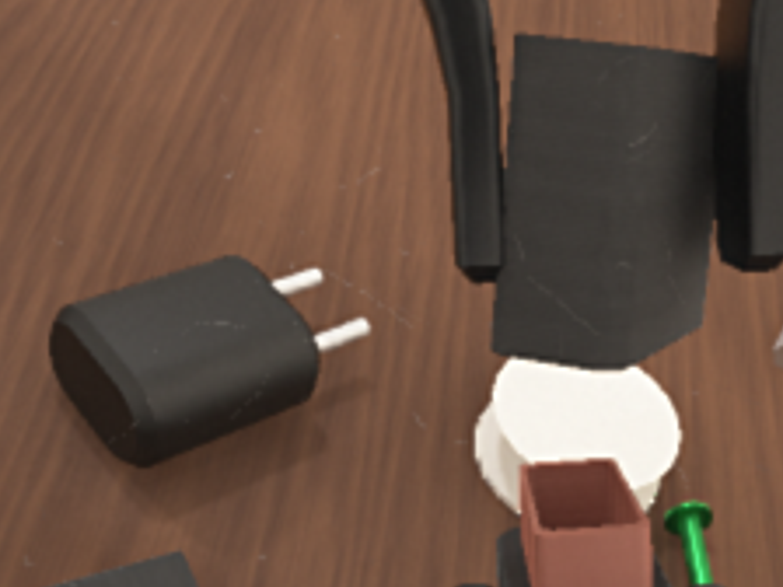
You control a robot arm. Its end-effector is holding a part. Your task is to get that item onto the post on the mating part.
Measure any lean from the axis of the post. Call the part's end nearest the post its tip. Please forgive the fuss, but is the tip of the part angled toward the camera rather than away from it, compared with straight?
No
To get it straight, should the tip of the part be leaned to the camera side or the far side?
Lean it 3° to the camera side.
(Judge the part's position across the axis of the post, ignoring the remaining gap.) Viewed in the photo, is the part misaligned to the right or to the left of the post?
Right
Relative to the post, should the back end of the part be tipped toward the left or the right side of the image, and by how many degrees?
Toward the left side, 7 degrees
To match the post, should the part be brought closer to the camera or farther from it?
Closer
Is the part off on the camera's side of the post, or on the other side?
the other side
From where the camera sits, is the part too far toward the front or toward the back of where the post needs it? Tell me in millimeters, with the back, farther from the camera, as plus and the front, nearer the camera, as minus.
+2.7 mm
